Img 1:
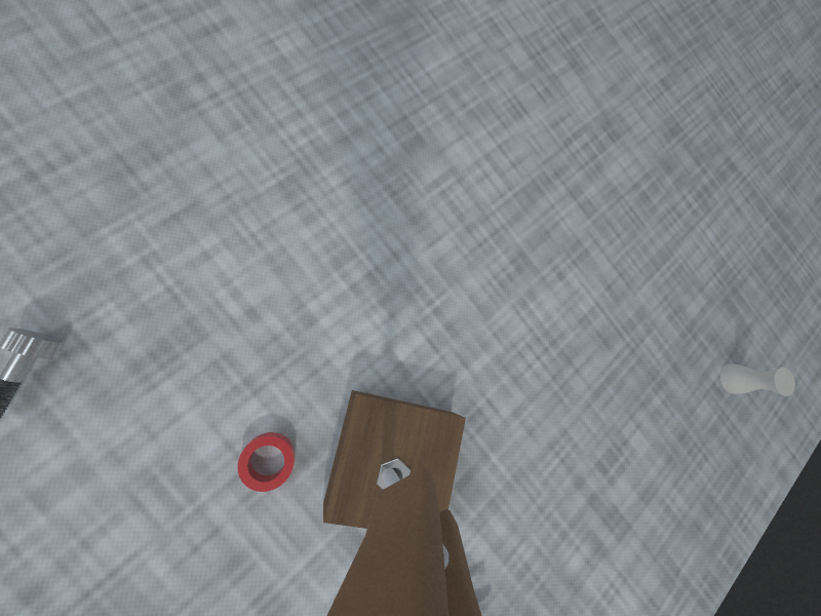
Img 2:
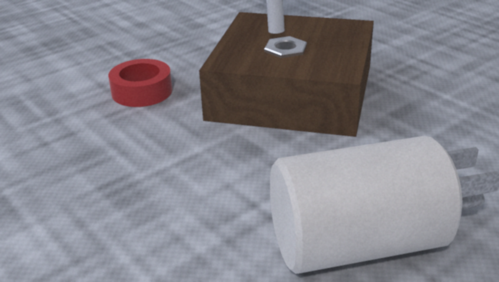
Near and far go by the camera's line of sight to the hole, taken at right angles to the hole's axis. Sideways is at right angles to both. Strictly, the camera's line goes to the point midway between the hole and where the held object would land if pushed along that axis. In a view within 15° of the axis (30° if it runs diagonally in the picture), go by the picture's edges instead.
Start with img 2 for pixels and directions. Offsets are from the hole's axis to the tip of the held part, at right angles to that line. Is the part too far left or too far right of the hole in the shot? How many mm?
Left, 3.7 mm
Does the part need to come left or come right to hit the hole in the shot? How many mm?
Right, 3.7 mm
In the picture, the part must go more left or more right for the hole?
More right
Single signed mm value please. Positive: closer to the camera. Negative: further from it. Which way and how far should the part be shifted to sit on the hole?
2.6
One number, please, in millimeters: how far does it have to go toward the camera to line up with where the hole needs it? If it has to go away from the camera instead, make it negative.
+2.6 mm
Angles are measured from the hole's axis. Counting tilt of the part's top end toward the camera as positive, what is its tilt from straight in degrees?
-4°
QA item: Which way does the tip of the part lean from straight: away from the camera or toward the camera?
The tip leans 4° toward the camera.
